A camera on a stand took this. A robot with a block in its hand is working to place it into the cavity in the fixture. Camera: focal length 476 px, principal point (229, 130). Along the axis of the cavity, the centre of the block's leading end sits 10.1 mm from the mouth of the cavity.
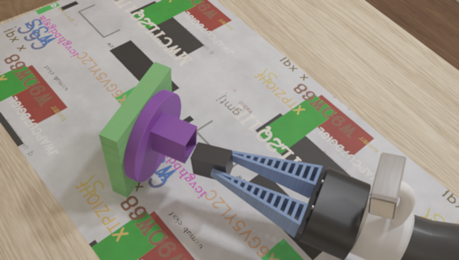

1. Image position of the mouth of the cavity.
(191, 145)

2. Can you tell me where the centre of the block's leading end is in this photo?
(195, 157)

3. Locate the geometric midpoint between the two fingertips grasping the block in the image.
(217, 162)

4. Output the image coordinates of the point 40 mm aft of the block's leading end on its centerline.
(228, 166)

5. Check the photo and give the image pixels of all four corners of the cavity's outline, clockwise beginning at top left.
(196, 128), (195, 144), (185, 161), (185, 145)

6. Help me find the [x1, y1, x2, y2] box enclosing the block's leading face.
[190, 142, 199, 172]

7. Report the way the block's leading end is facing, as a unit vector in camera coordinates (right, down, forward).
[-0.94, -0.22, 0.24]

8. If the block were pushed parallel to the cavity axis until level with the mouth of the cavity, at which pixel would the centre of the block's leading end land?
(187, 154)

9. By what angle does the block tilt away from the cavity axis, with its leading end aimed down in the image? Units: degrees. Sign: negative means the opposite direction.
+8

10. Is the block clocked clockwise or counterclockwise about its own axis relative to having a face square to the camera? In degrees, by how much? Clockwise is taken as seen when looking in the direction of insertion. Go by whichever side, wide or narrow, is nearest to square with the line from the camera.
Clockwise, 33°

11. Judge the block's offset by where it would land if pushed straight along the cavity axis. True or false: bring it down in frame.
False

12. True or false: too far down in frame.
True

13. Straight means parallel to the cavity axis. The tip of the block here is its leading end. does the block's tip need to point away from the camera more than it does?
no

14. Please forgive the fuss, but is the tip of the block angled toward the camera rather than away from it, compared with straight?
No
